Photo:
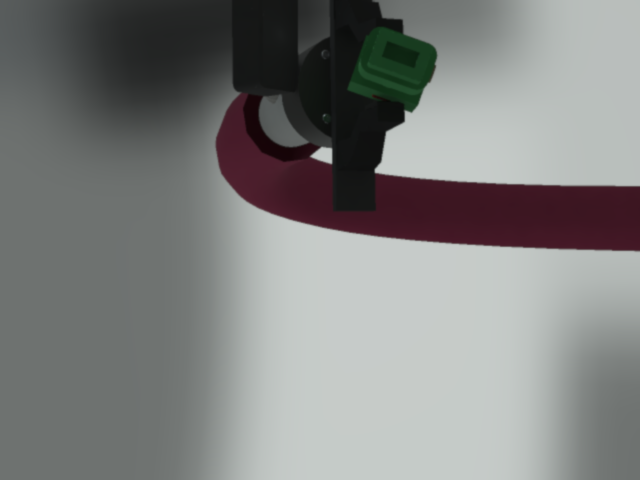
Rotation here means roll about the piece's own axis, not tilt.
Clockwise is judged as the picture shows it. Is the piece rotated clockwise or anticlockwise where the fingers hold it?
Clockwise
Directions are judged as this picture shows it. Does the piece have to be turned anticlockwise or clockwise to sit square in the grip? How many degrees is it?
Anticlockwise, 20.3°
